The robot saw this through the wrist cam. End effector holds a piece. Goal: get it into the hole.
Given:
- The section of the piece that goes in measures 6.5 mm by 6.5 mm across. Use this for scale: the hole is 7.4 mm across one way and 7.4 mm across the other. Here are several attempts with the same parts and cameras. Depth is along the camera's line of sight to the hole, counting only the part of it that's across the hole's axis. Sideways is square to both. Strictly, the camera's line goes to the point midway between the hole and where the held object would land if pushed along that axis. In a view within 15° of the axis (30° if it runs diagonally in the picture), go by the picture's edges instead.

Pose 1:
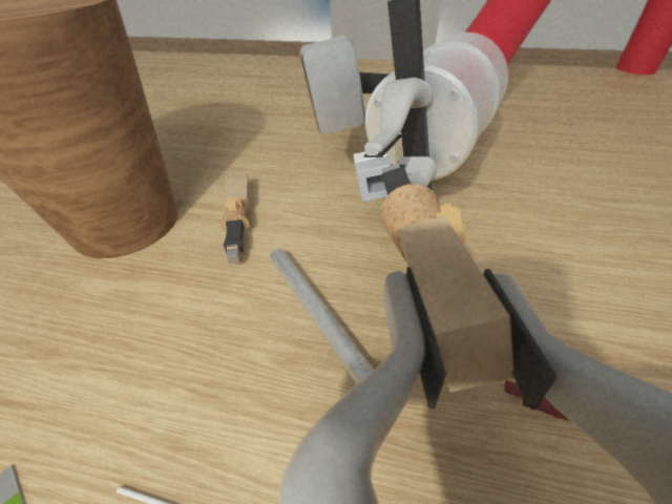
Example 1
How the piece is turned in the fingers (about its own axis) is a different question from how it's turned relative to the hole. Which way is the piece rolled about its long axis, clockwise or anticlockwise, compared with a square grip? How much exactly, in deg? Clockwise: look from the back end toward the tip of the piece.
anticlockwise, 21 degrees
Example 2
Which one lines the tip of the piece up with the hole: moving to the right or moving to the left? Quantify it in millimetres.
left, 7.5 mm
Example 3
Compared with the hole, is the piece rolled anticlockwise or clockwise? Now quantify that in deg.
anticlockwise, 7 degrees
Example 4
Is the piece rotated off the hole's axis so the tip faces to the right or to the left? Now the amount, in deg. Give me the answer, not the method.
left, 1 degree
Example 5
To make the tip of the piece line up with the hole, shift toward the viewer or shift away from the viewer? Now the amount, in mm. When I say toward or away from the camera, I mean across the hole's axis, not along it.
away, 5.9 mm
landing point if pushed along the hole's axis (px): [388, 165]

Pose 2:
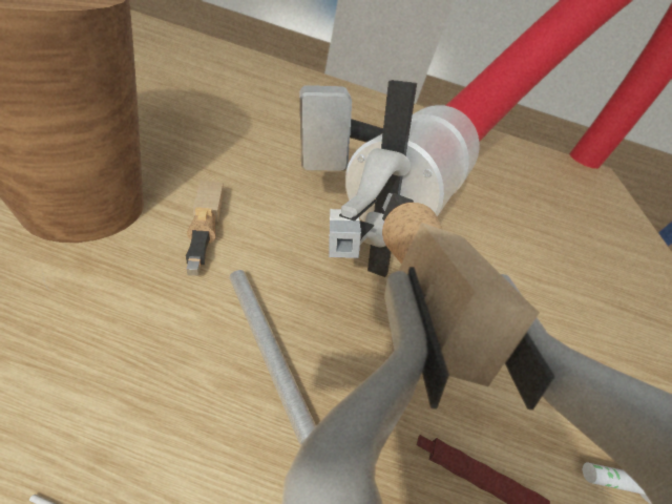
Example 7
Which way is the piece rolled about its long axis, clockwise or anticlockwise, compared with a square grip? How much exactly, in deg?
clockwise, 18 degrees
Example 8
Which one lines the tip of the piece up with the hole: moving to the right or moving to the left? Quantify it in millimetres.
left, 23.9 mm
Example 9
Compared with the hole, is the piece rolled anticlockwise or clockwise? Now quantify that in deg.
clockwise, 18 degrees
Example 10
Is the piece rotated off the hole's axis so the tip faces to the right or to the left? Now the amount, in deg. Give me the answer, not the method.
left, 3 degrees
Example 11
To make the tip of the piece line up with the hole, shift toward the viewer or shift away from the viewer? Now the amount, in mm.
away, 21.9 mm
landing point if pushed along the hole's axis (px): [390, 194]

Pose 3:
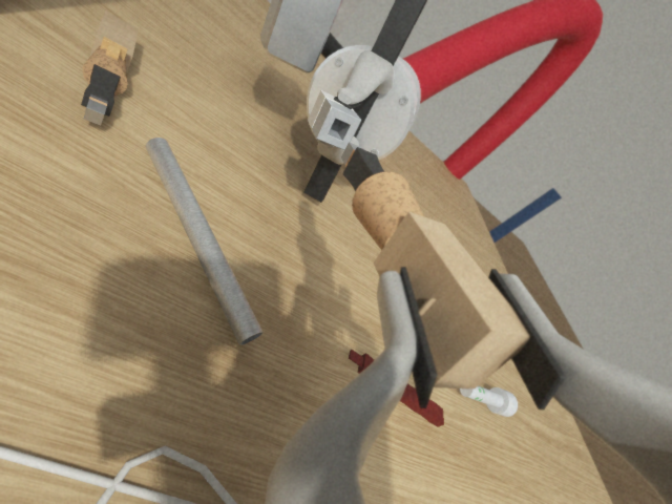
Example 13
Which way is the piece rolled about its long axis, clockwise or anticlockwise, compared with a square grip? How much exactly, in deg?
clockwise, 25 degrees
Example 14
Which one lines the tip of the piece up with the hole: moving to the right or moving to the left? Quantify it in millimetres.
right, 0.3 mm
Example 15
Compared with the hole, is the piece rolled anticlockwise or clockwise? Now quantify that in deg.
0 degrees
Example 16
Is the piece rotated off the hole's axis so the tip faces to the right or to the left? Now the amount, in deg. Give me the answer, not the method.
0 degrees
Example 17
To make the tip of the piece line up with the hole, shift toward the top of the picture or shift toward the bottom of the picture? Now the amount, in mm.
up, 0.4 mm
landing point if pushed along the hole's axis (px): [338, 130]

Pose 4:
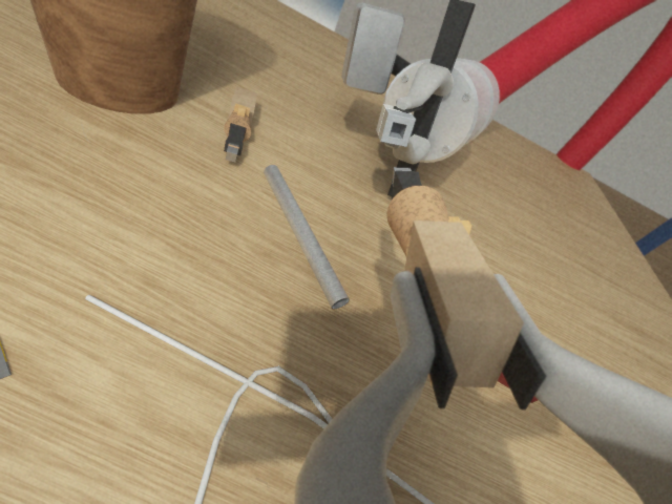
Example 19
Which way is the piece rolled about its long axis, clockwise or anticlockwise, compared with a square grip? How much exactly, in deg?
0 degrees
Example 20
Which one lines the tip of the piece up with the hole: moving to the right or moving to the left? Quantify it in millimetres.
right, 7.2 mm
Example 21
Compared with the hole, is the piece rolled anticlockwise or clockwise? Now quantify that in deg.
anticlockwise, 10 degrees
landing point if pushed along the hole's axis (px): [385, 137]

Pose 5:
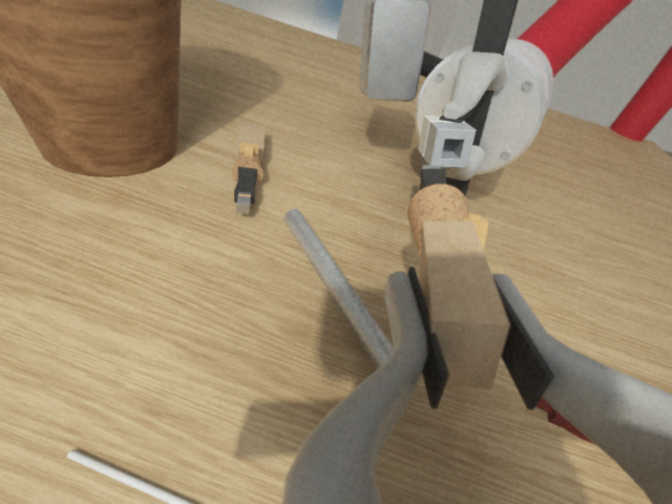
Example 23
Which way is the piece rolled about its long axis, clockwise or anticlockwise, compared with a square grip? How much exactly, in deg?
anticlockwise, 7 degrees
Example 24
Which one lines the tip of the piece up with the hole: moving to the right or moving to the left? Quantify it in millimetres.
right, 7.3 mm
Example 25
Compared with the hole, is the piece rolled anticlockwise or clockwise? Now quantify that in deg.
anticlockwise, 6 degrees
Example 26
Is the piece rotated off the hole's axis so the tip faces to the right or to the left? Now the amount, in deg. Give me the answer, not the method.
right, 10 degrees
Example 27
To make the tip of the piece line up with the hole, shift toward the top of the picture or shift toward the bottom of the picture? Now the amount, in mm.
up, 9.0 mm
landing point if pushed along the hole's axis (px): [430, 172]

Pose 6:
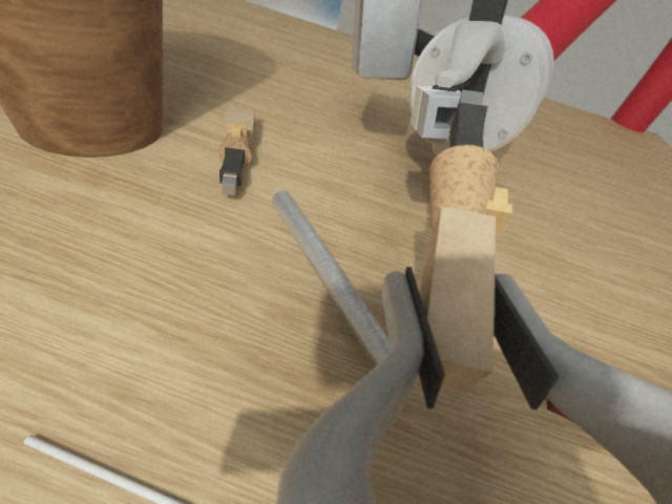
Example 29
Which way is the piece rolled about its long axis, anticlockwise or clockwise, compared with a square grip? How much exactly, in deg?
anticlockwise, 3 degrees
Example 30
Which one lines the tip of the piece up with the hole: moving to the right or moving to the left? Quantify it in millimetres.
left, 4.9 mm
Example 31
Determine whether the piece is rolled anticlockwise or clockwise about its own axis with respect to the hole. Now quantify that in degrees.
0 degrees
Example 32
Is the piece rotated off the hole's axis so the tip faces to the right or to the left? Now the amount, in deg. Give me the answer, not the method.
right, 15 degrees
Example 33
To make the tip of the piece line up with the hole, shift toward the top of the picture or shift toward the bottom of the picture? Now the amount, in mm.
down, 7.2 mm
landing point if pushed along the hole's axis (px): [463, 96]
